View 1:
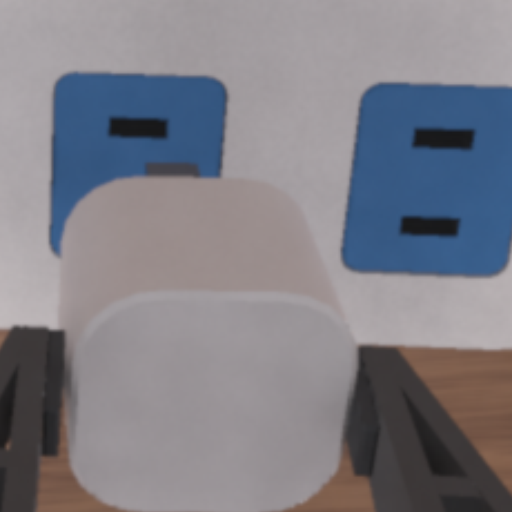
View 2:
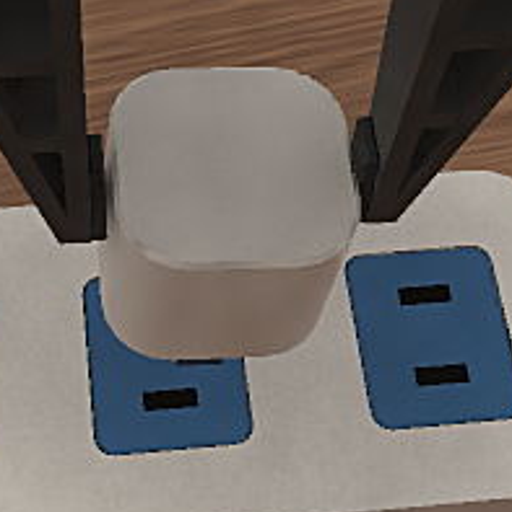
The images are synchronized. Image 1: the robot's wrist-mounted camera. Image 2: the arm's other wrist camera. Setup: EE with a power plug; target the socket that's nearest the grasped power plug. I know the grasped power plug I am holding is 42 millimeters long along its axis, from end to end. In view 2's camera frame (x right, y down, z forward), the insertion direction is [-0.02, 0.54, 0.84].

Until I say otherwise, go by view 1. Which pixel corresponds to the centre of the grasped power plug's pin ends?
[166, 213]
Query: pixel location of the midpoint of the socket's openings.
[135, 172]
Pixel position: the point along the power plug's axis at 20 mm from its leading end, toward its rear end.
[185, 296]
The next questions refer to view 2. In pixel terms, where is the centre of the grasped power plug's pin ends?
[193, 318]
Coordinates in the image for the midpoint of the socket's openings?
[165, 357]
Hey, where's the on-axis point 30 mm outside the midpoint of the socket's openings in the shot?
[169, 262]
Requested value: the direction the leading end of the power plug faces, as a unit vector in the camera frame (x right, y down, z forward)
[-0.10, 0.54, 0.84]
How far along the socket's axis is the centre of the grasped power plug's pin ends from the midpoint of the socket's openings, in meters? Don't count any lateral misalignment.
0.0120 m
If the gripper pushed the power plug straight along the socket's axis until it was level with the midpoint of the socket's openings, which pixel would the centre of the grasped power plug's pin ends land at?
[190, 353]
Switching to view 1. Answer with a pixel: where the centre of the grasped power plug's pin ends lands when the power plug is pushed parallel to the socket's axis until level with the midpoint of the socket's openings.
[163, 170]
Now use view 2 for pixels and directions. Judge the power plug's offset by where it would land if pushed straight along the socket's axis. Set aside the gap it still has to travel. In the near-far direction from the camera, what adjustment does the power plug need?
Move it nearer the camera.
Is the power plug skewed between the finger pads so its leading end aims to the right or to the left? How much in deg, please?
5° left
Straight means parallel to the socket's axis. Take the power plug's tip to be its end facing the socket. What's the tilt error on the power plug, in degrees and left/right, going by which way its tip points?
5° left
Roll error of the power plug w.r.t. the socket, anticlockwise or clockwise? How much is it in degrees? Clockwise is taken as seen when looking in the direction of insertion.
1° clockwise
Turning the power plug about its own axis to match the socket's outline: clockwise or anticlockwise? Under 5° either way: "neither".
neither
